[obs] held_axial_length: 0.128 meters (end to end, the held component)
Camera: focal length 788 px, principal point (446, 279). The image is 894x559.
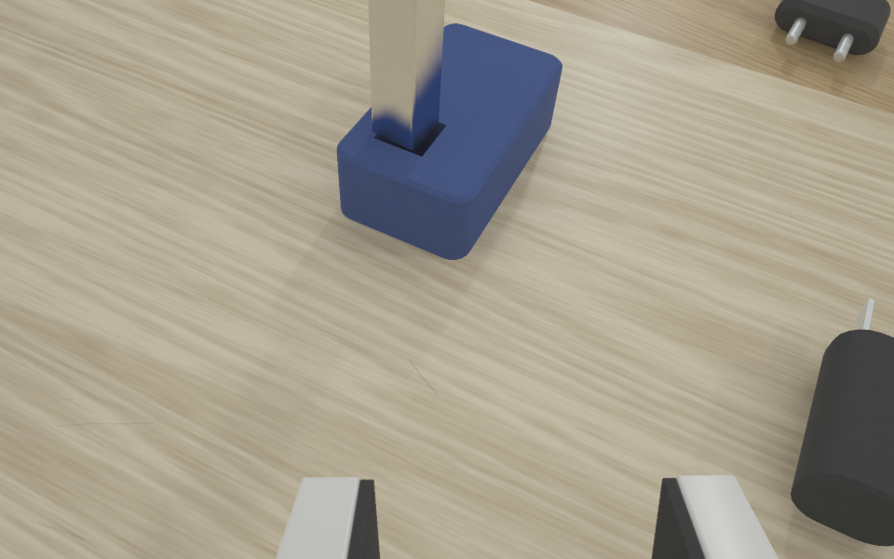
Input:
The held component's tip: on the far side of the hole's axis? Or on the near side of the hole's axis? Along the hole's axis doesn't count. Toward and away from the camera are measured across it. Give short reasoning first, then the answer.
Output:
Tip at (405, 127), hole at (410, 131)
Gap along the axis ≈ 0.4 mm
Pushed straight in, it lands at (405, 128)
Its miss has a component of 3.2 px to the far side
Scale that way ≈ 2.21 px/mm
Offset = 3.2 / 2.21 = 1.4 mm
Answer: far side

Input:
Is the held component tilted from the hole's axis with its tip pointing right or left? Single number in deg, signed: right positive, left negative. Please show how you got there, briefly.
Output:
Tip at (405, 127)
30 mm back along its center line: (406, 41)
If it were straight, that would be at (407, 41)
The difference has a component of 0.6 px left
At about 3.7 px/mm, that's 0.6 / 3.7 = 0.2 mm
Its rear end leans asin(0.2 / 30) = 0° that way
Answer: 0

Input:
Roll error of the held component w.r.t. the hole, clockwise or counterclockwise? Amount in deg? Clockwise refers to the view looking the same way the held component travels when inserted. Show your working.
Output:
Across its tip, its midline runs from (385, 117) to (426, 136)
Matched to the hole, that would run from (383, 118) to (427, 135)
So it's rolled about 6° clockwise
Answer: 6° clockwise

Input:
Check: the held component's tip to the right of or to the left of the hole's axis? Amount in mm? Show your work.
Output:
Tip at (405, 127), hole at (410, 131)
Gap along the axis ≈ 0.4 mm
Pushed straight in, it lands at (405, 128)
Its miss has a component of 5.1 px left
Scale that way ≈ 3.33 px/mm
Offset = 5.1 / 3.33 = 1.5 mm
Answer: 1.5 mm left

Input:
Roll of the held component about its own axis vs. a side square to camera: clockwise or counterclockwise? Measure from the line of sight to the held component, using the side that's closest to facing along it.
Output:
clockwise

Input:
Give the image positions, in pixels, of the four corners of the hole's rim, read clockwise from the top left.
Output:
(399, 107), (446, 124), (422, 156), (373, 138)

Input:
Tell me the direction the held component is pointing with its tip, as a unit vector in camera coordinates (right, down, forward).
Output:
[-0.05, 0.63, 0.78]

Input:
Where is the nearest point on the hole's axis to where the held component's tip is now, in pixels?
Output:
(410, 130)
